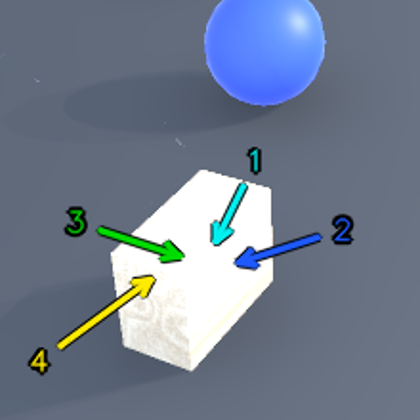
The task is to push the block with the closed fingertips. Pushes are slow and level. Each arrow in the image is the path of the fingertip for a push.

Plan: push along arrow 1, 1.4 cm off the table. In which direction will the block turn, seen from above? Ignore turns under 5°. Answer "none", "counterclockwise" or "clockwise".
none
